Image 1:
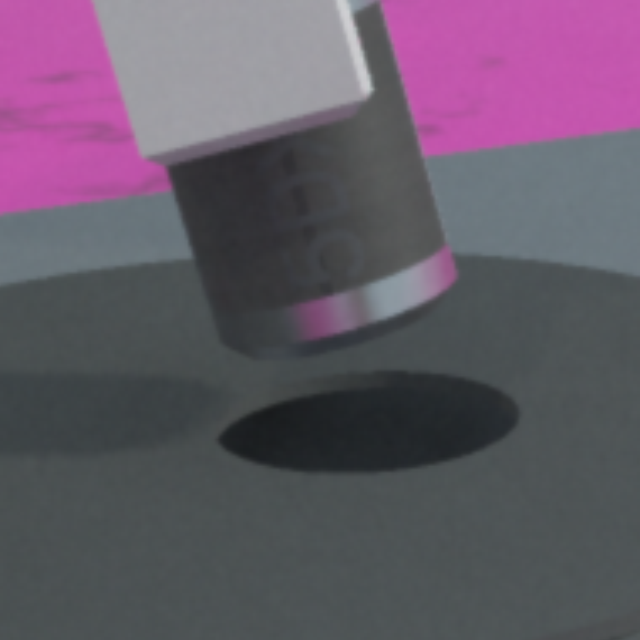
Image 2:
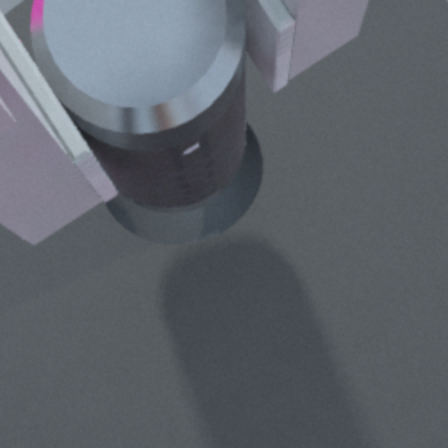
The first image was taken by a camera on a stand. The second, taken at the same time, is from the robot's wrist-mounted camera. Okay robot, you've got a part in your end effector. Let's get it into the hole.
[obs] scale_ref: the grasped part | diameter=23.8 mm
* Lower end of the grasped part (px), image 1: (344, 325)
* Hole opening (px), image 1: (367, 419)
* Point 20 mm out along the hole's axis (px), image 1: (354, 222)
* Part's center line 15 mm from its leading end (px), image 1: (300, 177)
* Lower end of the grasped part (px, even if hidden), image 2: (173, 144)
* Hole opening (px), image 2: (180, 167)
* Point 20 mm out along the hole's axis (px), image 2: (159, 94)
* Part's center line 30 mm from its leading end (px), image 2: (144, 48)
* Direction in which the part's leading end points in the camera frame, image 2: [0.01, 0.00, 1.00]
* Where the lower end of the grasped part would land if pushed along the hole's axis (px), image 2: (182, 176)
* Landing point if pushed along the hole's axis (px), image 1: (350, 418)
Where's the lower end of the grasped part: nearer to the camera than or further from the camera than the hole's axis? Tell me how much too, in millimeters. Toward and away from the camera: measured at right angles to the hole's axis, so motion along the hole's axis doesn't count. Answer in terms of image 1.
Further, 1 mm
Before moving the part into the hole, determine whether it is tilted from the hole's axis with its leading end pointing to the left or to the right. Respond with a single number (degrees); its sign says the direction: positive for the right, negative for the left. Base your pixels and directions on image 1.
+12.3
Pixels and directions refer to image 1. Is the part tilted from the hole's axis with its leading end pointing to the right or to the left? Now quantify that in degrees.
Right, 12.3°
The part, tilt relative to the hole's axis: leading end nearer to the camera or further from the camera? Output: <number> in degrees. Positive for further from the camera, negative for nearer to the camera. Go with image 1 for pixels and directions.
-5.0
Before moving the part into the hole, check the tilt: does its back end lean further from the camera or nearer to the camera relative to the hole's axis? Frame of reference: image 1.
Further
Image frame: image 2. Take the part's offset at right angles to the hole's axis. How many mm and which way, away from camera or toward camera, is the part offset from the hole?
2 mm toward the camera.
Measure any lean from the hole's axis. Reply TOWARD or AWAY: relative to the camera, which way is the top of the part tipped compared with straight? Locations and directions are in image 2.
TOWARD
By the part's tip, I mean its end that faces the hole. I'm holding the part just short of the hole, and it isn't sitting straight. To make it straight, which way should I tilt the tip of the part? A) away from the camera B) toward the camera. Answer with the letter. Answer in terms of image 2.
B
